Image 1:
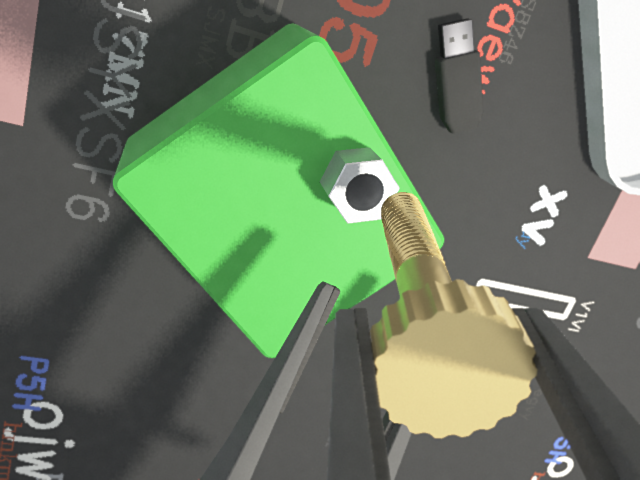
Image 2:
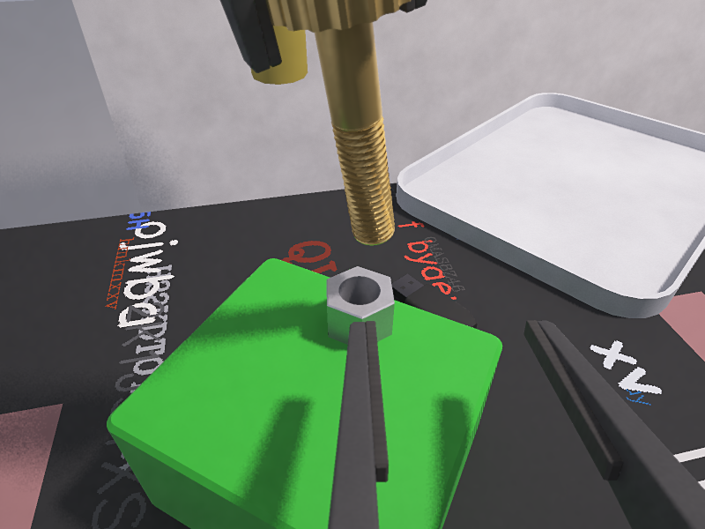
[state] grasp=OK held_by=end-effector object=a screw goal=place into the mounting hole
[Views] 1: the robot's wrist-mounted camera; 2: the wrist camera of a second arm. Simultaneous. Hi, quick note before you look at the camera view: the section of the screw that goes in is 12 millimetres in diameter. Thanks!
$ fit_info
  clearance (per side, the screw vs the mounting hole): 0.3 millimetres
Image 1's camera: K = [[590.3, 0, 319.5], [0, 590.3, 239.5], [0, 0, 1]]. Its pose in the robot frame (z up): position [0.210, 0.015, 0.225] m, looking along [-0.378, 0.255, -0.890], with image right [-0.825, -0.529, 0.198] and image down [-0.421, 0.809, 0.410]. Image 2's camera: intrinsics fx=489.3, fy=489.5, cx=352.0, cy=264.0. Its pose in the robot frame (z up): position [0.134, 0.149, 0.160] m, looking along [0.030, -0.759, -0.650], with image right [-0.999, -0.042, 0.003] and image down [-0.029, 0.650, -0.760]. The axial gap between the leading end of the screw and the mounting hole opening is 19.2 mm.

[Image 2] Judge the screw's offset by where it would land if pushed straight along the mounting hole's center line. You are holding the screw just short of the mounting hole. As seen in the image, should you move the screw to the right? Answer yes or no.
No
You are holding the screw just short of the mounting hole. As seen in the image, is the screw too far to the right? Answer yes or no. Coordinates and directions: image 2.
Yes
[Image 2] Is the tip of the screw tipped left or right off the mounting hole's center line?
Right
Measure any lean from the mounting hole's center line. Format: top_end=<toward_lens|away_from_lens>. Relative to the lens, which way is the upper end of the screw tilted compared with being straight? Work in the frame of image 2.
top_end=toward_lens
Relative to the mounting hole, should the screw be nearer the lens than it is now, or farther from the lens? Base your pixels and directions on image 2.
Nearer
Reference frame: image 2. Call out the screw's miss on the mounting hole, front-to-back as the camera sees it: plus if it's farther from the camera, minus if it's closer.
+3.8 mm
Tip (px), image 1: [400, 210]
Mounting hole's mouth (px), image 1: [364, 192]
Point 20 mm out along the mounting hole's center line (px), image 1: [383, 216]
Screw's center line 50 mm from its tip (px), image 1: [432, 310]
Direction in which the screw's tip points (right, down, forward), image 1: [-0.01, -0.46, 0.89]
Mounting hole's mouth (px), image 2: [359, 290]
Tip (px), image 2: [373, 231]
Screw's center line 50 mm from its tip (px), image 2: [347, 57]
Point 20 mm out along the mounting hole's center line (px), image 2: [360, 236]
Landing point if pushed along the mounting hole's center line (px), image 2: [371, 281]
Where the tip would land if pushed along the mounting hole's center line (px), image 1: [380, 187]
